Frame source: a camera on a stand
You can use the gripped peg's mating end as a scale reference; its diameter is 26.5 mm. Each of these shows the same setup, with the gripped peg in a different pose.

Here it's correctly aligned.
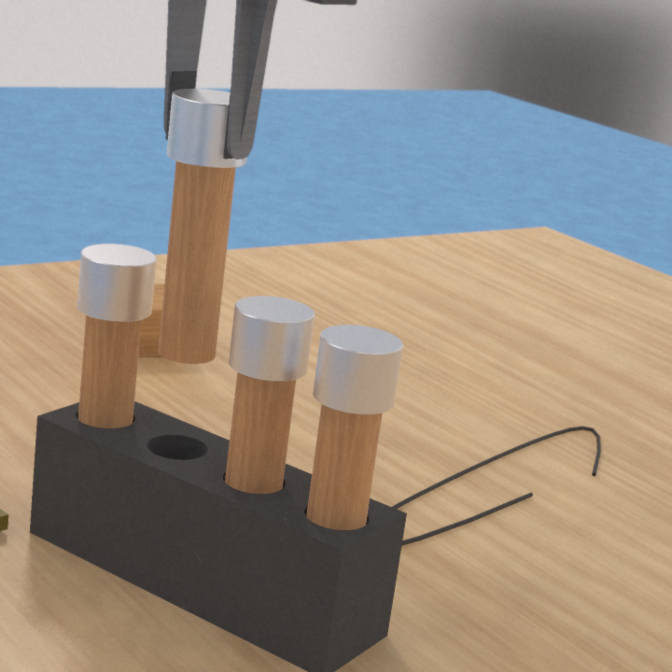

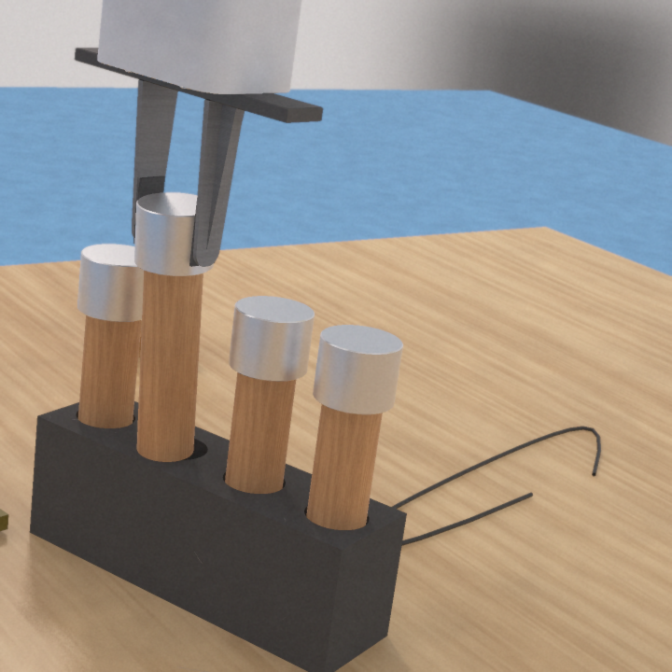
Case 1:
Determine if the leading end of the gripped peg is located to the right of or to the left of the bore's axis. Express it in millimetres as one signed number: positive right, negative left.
-5.6

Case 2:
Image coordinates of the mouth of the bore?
(177, 447)

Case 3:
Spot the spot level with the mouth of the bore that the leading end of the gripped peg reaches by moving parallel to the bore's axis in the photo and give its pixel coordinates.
(165, 450)

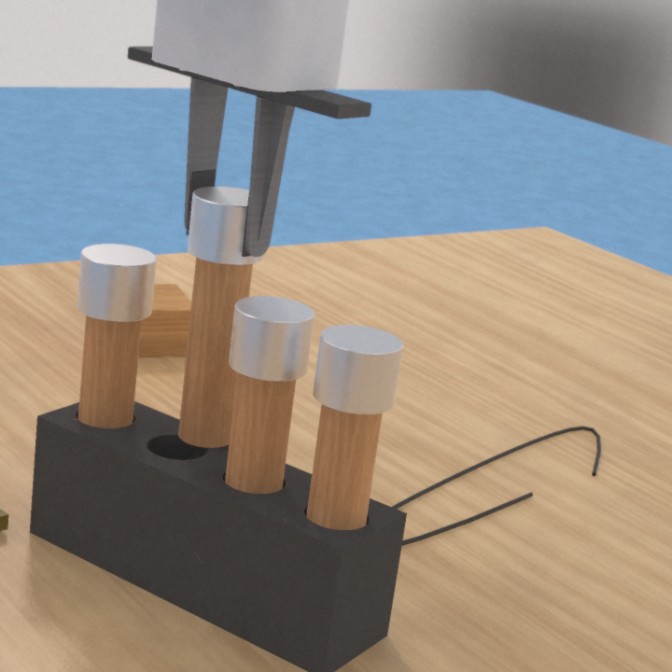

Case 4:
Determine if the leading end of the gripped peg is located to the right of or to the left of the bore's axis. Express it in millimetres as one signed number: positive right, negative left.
+12.9

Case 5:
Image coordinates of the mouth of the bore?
(177, 447)

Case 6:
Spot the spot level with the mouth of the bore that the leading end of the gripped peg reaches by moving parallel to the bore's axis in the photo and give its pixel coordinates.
(205, 437)

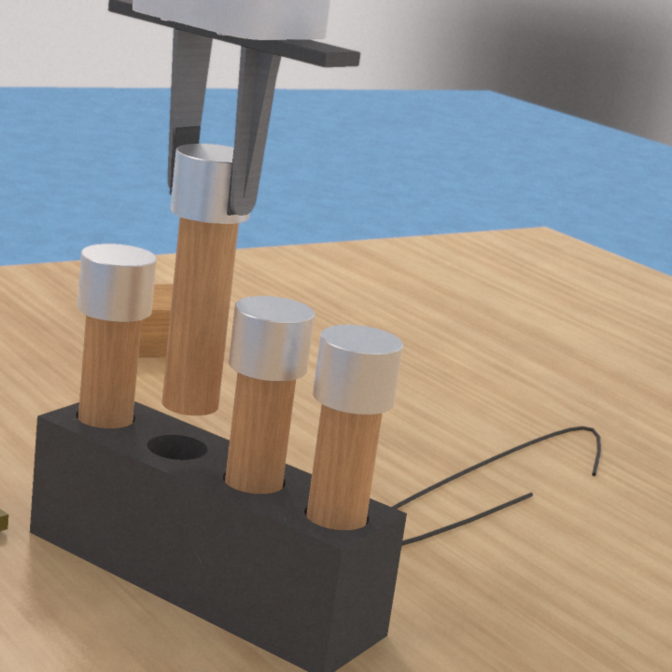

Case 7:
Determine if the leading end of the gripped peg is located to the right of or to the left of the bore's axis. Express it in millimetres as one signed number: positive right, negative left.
+4.0

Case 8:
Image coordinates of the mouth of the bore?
(177, 447)

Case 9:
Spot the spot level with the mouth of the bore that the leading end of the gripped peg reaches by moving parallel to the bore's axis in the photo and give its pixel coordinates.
(185, 450)

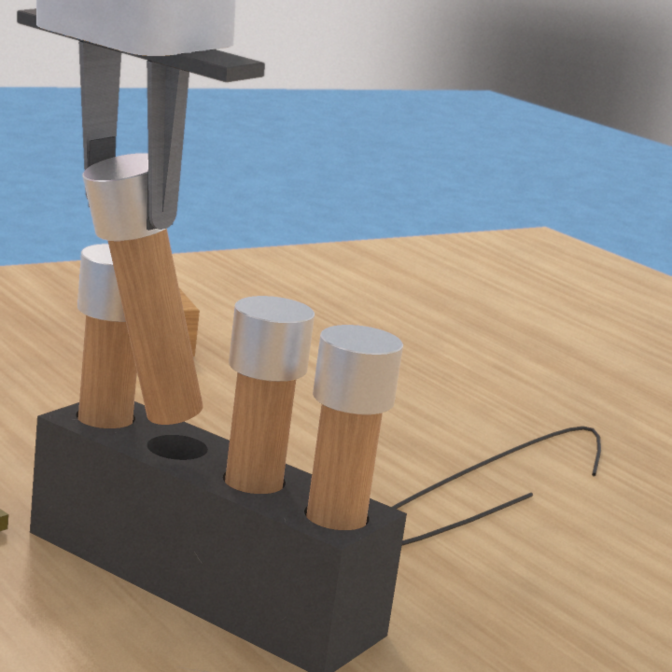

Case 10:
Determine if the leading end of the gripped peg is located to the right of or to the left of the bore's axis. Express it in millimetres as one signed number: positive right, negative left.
-2.8

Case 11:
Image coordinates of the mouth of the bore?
(177, 447)

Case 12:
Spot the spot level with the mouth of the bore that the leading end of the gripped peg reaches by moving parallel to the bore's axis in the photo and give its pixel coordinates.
(171, 450)

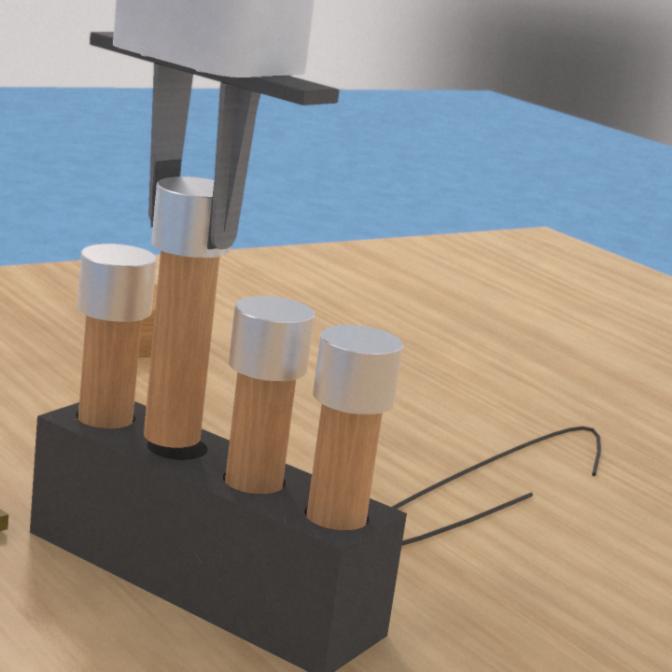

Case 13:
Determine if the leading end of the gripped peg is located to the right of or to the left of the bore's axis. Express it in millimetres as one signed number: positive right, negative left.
-3.0

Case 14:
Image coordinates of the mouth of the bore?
(177, 447)

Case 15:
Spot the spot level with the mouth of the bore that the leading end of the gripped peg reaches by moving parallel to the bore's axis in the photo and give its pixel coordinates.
(170, 451)

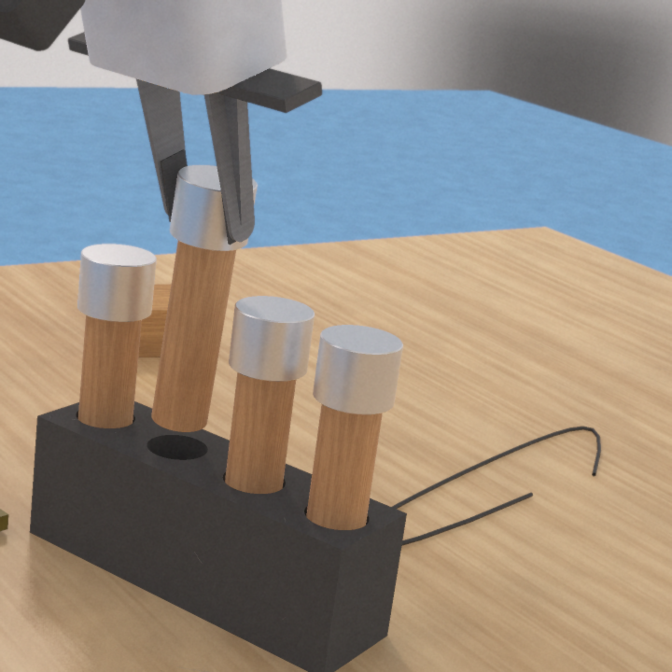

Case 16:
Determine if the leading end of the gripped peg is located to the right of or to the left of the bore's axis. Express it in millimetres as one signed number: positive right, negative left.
-0.4

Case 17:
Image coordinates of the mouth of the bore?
(177, 447)

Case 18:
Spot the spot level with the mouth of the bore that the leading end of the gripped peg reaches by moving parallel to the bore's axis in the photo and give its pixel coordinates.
(176, 445)

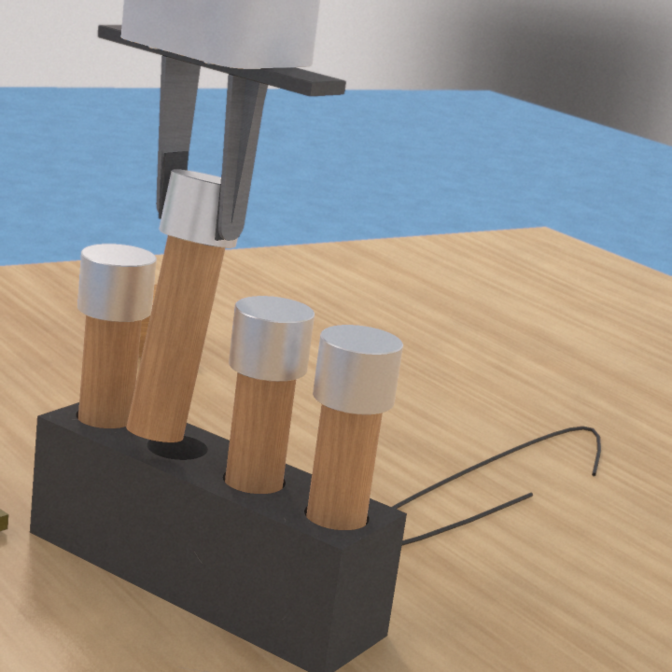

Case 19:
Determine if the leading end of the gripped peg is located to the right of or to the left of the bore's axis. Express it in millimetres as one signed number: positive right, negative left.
-11.1

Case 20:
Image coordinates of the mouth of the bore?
(177, 447)

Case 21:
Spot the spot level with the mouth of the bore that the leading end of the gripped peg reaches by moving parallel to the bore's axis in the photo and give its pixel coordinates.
(152, 457)
